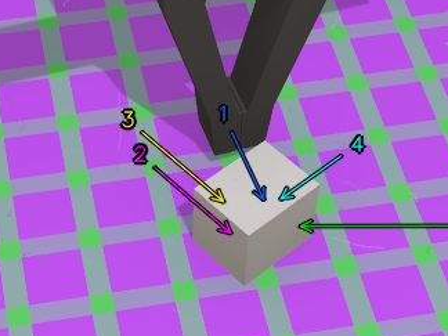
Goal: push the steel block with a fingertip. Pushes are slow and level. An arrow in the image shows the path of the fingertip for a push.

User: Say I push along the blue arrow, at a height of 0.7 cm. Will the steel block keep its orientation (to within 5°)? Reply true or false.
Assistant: false
